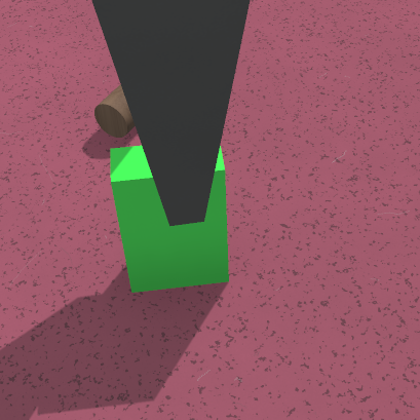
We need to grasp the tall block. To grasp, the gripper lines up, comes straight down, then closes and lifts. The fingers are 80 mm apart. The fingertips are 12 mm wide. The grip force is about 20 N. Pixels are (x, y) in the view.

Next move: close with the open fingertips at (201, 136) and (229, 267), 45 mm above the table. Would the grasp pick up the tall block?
Yes.
